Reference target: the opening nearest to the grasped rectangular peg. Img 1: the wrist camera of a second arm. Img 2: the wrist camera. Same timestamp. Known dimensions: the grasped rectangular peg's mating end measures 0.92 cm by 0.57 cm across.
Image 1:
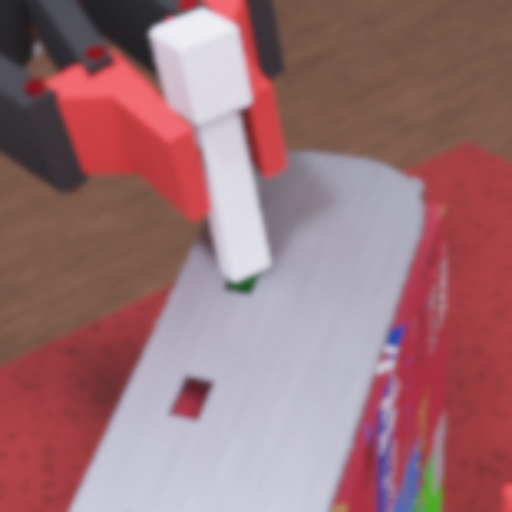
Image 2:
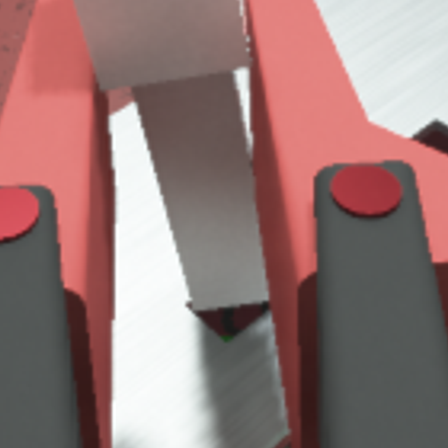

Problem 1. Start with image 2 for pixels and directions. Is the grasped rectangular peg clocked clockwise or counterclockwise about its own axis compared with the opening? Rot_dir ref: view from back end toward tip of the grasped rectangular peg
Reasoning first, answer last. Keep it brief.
Across its tip, its midline runs from (191, 286) to (274, 274)
Matched to the opening, that would run from (202, 310) to (262, 251)
So it's rolled about 39° clockwise
So: clockwise

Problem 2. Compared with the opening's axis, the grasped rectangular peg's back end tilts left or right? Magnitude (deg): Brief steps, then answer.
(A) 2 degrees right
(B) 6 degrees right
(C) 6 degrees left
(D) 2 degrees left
Tip at (232, 280)
30 mm back along its center line: (190, 103)
If it were straight, that would be at (218, 45)
The difference has a component of 30.1 px left
At about 10.31 px/mm, that's 30.1 / 10.31 = 2.9 mm
Its back end leans asin(2.9 / 30) = 6° that way, so its tip points right
So: C

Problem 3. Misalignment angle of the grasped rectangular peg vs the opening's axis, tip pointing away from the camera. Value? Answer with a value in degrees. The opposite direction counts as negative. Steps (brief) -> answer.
If it were straight, the grasped rectangular peg would be seen about 45° from end-on
It's seen about 31° from end-on
Its back end leans 45 - 31 = 14° closer to the camera, so its tip points farther from the camera
So: 14
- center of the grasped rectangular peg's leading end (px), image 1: (245, 267)
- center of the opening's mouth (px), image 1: (244, 275)
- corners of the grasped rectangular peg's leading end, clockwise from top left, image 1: (222, 271), (257, 254), (269, 264), (234, 281)
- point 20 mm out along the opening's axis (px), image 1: (230, 215)
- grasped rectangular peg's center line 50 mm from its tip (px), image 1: (200, 65)
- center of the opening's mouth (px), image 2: (240, 296)
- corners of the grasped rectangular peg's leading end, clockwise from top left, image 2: (189, 262), (271, 249), (278, 299), (193, 311)
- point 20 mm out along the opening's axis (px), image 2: (231, 146)
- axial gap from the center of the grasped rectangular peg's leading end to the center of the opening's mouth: 2.2 mm
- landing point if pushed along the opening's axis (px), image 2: (233, 295)
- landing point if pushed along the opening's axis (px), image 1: (247, 274)

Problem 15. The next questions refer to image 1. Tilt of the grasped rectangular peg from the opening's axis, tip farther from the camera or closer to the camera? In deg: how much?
closer, 16 degrees
